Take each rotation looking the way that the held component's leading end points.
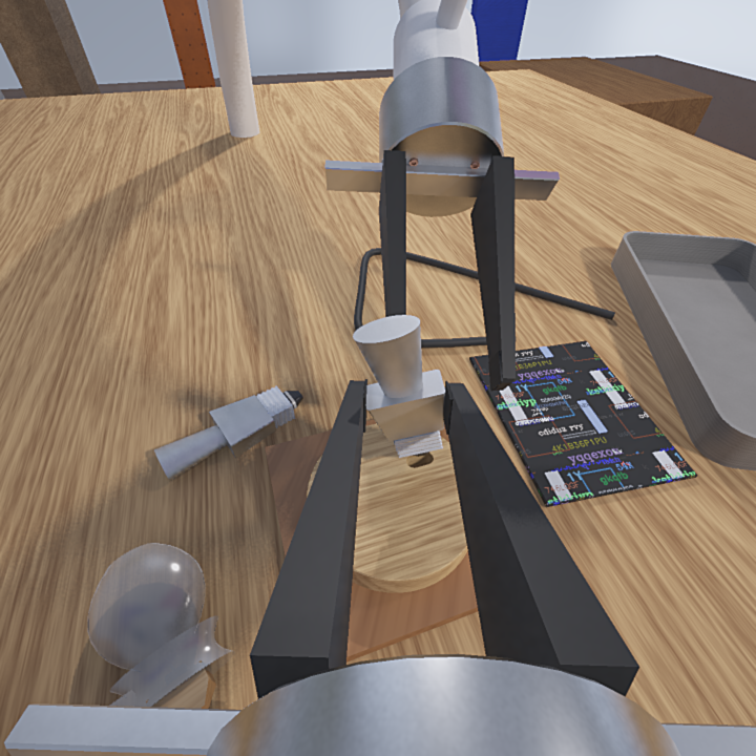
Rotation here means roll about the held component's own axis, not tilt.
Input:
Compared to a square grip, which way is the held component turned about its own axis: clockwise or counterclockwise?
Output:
counterclockwise
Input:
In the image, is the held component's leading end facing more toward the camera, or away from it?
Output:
away
